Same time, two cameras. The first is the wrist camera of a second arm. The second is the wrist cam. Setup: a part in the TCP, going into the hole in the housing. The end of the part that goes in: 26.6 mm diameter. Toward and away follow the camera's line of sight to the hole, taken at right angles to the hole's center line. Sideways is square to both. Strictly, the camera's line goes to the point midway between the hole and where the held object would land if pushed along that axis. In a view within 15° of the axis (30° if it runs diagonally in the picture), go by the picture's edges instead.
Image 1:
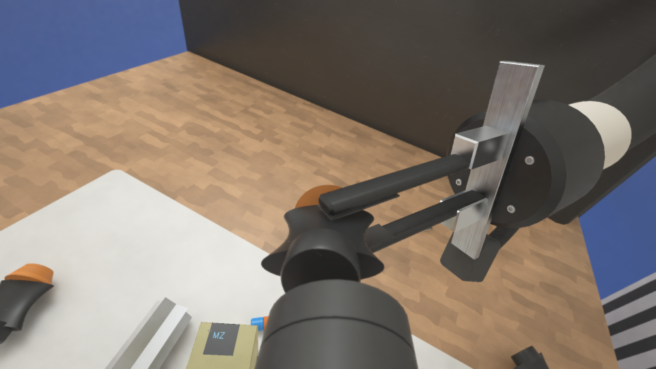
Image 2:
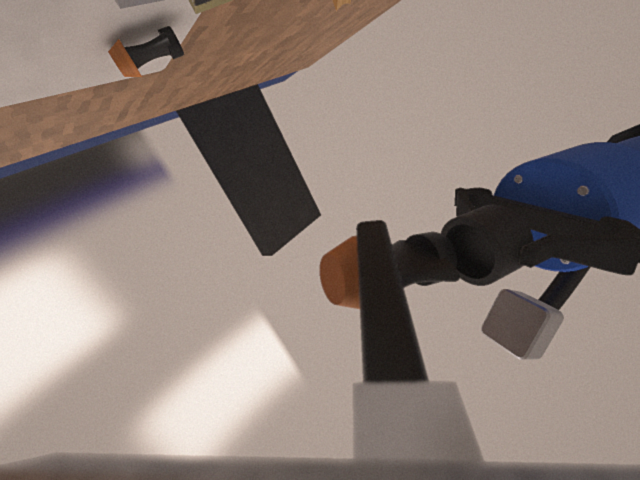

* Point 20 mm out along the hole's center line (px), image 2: (439, 264)
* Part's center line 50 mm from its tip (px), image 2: (356, 273)
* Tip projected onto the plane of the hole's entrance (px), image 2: (457, 246)
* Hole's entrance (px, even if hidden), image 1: (338, 327)
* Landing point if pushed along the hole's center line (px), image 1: (315, 327)
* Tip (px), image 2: (436, 256)
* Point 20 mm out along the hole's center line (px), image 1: (339, 271)

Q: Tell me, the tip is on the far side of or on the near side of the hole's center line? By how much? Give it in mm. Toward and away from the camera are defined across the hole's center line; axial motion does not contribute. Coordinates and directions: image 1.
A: Far side, 0.9 mm

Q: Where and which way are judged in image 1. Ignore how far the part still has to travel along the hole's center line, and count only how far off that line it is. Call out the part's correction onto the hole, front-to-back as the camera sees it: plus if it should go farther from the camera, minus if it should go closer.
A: -0.9 mm
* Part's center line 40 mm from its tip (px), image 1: (327, 225)
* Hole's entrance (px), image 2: (467, 251)

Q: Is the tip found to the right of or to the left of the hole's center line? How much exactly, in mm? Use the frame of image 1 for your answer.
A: Left, 6.3 mm
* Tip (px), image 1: (320, 282)

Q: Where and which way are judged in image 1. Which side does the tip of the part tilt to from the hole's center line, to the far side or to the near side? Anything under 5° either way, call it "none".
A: Near side

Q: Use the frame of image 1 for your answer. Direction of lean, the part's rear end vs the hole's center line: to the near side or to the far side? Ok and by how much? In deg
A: Far side, 11°

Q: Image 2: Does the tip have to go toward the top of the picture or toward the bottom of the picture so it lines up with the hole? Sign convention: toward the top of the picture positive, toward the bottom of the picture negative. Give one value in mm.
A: -4.6

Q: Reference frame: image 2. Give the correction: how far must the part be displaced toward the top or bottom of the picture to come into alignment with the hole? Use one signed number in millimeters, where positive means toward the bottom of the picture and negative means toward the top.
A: +4.6 mm

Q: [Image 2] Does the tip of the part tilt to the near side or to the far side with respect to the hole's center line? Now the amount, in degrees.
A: Far side, 8°

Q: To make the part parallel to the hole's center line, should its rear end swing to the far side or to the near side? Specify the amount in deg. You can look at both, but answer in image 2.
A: Far side, 8°
